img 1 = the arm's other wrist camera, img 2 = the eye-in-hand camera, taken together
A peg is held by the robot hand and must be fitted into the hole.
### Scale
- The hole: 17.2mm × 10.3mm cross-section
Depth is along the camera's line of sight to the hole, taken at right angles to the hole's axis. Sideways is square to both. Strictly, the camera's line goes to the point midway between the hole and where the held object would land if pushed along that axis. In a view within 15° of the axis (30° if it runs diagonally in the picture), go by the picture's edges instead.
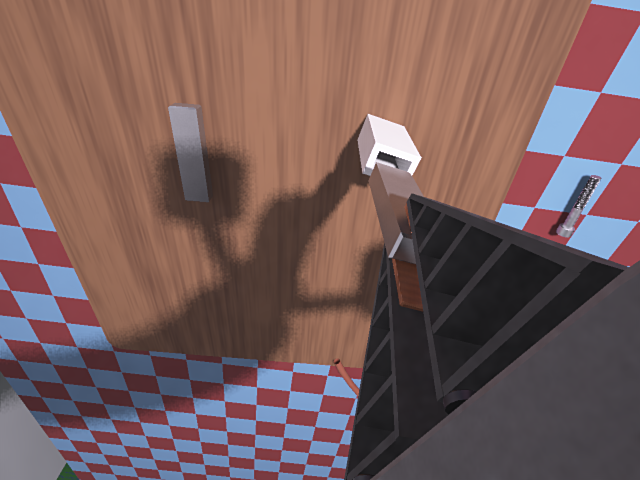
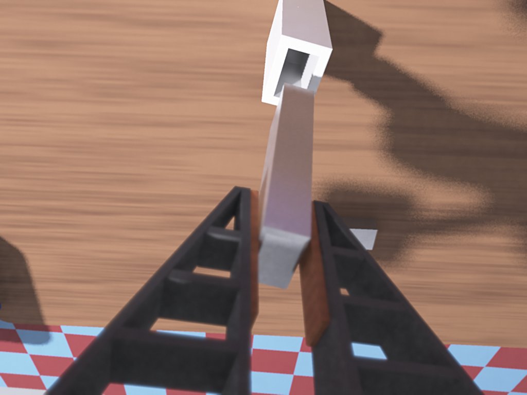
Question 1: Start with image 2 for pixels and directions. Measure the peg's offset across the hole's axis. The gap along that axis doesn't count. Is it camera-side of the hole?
No.
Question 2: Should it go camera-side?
Yes.
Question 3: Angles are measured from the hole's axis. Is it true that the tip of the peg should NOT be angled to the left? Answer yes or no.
no
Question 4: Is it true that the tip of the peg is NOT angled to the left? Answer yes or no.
yes
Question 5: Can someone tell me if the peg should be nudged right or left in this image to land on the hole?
It should be nudged right.
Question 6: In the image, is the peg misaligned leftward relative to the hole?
Yes
